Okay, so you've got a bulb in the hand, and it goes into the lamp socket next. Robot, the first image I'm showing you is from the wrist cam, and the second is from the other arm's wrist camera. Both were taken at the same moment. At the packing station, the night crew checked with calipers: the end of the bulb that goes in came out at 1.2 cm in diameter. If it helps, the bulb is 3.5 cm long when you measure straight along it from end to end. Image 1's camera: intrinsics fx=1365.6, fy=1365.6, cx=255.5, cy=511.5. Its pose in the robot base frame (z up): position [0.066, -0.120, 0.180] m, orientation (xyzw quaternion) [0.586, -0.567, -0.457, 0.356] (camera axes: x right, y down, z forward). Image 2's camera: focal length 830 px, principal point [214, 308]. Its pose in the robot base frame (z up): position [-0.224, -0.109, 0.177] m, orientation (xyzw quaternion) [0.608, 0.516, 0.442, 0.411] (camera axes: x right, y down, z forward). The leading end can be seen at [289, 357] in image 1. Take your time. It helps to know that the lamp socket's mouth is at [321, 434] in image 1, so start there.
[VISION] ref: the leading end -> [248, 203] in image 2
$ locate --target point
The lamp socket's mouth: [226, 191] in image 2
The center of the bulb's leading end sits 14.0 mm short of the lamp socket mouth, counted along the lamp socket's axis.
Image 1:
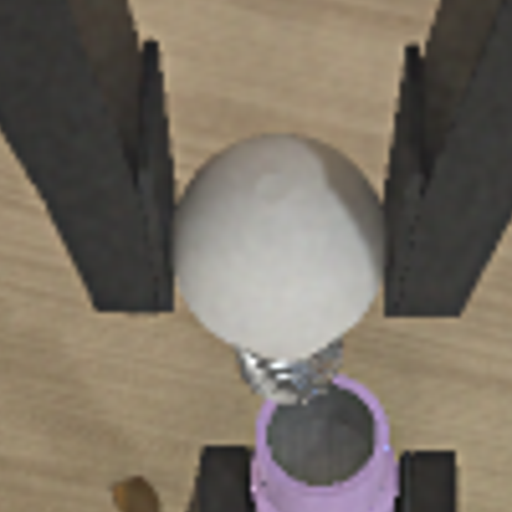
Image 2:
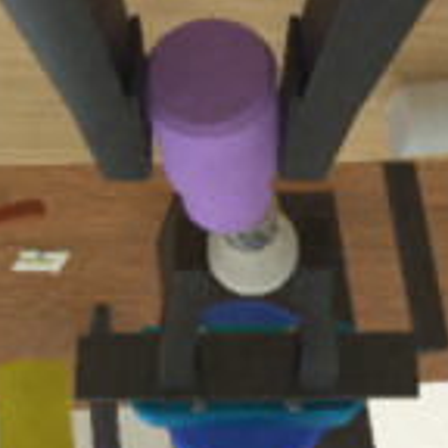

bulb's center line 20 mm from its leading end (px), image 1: [281, 271]
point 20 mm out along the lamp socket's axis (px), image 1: [317, 365]
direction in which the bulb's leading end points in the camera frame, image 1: [0.06, 0.31, 0.95]
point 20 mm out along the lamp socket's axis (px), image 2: [233, 233]
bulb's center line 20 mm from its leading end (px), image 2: [251, 241]
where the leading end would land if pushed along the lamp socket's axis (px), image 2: [244, 171]
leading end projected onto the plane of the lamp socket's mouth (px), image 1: [294, 405]
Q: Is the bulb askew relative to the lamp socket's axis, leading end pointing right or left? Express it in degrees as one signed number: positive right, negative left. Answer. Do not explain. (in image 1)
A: 0
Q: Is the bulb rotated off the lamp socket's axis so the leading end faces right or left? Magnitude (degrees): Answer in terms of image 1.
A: 0°
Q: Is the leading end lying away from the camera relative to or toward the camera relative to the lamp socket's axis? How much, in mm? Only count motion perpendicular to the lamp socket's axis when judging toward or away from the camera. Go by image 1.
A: 4.0 mm away
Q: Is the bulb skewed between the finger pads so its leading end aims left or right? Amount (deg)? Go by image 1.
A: 3° right
